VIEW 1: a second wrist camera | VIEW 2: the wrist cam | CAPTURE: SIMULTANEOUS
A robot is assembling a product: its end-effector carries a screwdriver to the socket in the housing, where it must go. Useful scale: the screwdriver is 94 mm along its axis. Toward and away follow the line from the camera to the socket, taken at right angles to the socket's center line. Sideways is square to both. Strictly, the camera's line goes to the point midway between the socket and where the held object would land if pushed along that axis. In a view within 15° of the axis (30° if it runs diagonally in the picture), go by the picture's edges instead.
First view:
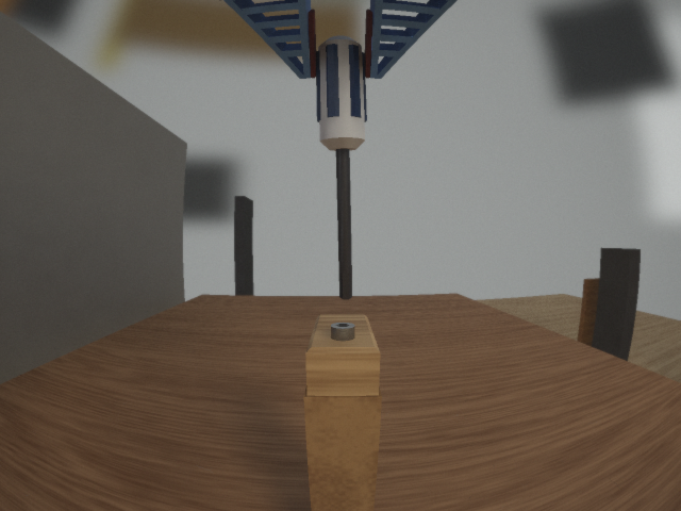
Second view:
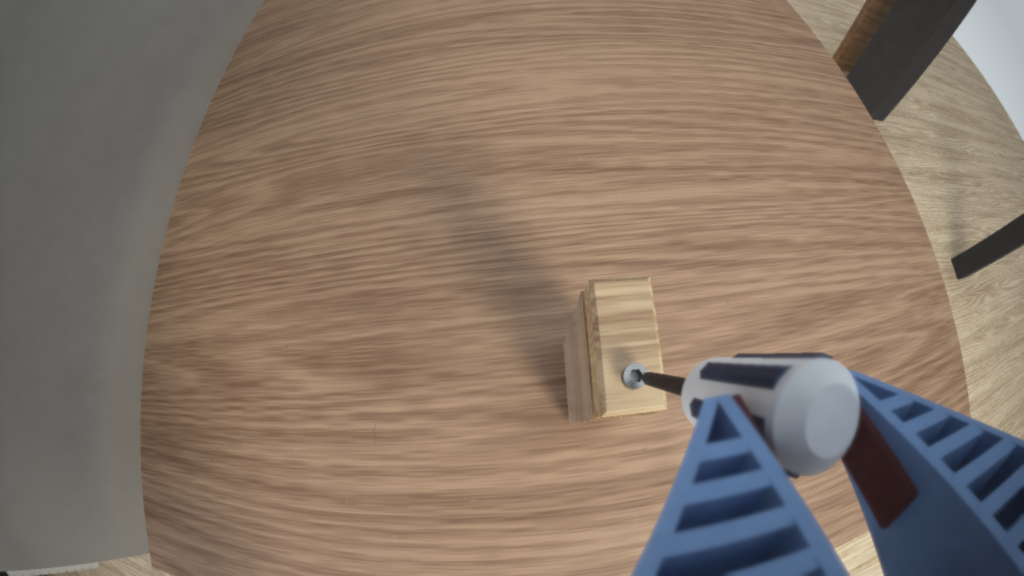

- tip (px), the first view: (345, 297)
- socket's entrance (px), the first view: (342, 325)
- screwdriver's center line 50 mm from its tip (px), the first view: (342, 157)
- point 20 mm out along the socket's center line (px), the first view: (342, 273)
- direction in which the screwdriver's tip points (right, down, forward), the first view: [0.02, 0.97, 0.22]
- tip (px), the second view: (647, 378)
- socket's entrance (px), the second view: (636, 375)
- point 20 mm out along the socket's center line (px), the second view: (650, 367)
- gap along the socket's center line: 11.1 mm
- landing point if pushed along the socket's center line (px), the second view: (639, 381)
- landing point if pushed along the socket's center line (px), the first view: (345, 327)

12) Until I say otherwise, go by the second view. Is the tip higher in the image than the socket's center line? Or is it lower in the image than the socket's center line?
lower

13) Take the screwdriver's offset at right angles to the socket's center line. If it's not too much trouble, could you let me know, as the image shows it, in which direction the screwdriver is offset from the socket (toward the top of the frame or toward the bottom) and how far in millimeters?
Toward the bottom of the frame, 2.6 mm

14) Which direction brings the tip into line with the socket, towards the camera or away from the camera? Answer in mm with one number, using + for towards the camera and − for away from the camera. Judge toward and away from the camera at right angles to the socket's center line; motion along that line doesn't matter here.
0.3

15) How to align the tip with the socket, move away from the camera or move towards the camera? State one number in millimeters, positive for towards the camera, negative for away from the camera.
0.3

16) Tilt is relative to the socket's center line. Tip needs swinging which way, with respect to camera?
Toward the camera.

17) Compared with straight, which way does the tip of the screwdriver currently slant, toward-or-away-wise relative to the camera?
Away from the camera

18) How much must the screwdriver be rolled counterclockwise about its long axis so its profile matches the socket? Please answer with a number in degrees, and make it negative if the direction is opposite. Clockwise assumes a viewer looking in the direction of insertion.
0

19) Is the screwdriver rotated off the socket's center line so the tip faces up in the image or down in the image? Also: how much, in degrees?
up, 9 deg

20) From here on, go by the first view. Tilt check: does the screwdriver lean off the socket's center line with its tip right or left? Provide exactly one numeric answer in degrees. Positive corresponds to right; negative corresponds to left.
1

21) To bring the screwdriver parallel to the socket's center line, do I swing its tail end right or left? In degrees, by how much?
right, 1 deg
